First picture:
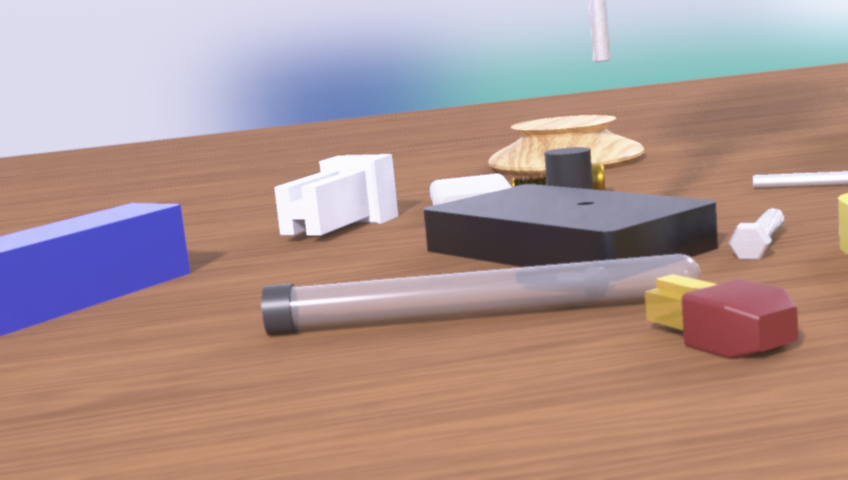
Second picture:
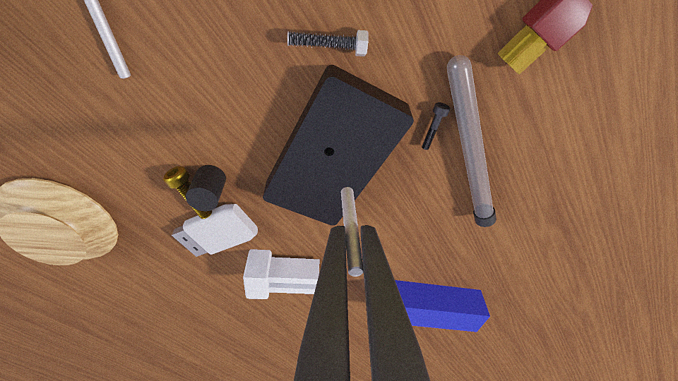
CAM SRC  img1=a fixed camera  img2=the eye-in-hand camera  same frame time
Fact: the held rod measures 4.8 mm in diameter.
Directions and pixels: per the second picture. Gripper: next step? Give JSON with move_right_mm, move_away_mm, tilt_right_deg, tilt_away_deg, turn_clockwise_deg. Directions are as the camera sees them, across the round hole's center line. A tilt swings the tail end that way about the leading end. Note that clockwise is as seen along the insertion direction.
{"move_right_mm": -7.5, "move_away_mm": 9.9, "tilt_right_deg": -2, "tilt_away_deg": 0, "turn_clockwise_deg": 0}
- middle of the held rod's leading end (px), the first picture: [602, 60]
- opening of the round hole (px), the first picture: [585, 203]
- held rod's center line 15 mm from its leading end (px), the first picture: [597, 6]
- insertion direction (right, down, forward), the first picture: [0.10, 0.98, 0.20]
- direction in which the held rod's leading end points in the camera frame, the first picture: [0.11, 0.97, 0.24]
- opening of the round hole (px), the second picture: [329, 151]
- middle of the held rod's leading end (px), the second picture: [347, 191]
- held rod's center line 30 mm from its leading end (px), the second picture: [353, 250]
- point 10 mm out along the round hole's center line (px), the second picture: [329, 163]
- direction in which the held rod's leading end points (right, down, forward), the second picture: [-0.06, -0.64, 0.77]
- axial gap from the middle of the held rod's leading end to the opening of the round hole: 41.9 mm
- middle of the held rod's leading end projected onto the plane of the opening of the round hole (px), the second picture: [344, 134]
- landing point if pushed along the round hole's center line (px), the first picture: [612, 207]
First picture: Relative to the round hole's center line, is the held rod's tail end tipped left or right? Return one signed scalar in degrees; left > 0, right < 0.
0.4
